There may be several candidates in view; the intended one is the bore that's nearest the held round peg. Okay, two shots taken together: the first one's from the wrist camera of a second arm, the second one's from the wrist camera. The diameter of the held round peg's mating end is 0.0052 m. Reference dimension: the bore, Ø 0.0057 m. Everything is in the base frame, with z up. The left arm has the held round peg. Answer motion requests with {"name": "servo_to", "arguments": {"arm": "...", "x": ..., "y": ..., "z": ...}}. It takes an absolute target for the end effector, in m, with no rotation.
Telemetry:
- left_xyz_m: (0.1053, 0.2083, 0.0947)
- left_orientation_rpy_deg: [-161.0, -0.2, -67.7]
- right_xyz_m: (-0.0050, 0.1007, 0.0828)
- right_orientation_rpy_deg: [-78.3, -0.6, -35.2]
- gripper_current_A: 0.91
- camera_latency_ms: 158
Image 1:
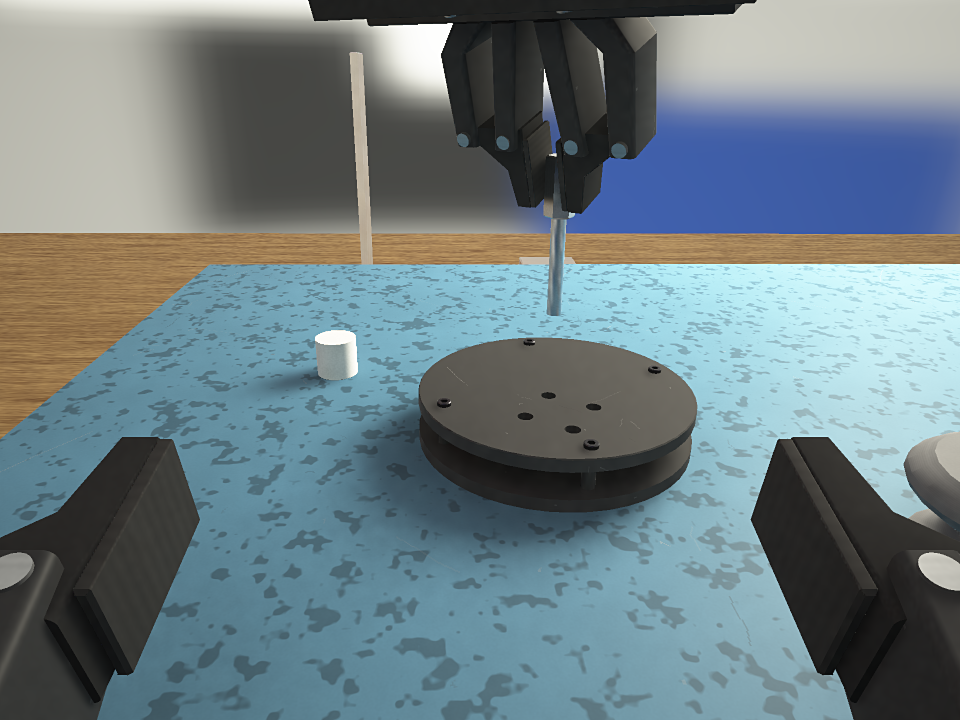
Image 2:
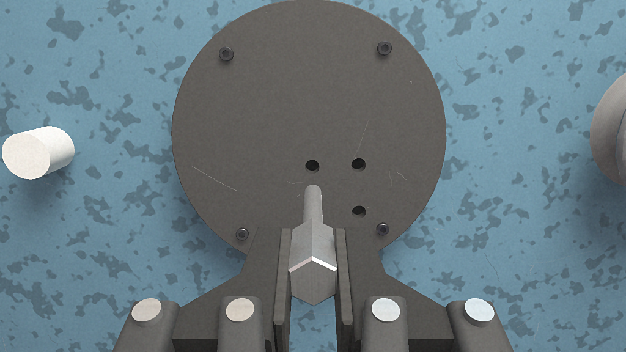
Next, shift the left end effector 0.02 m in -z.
{"name": "servo_to", "arguments": {"arm": "left", "x": 0.1053, "y": 0.2083, "z": 0.0747}}
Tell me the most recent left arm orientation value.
[-161.0, -0.2, -67.7]
